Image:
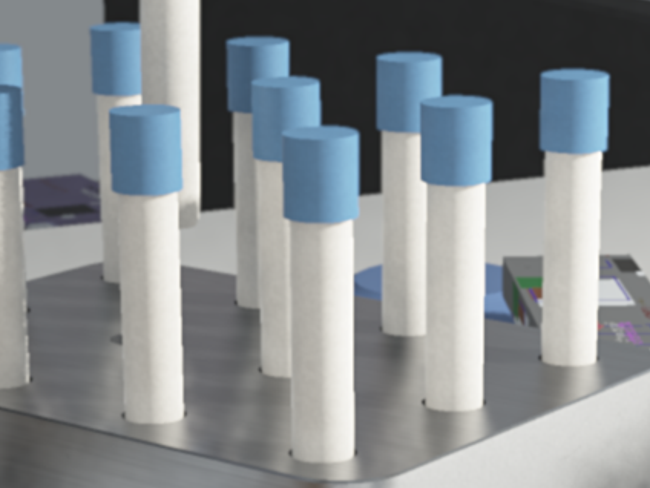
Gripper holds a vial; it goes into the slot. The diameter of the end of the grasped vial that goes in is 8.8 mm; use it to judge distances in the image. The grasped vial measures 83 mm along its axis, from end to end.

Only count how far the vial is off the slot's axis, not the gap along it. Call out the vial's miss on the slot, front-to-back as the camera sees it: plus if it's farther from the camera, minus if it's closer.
-29.9 mm

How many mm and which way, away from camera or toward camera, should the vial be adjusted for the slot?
29.9 mm away from the camera.

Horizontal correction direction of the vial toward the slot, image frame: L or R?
L

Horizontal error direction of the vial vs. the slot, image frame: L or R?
R
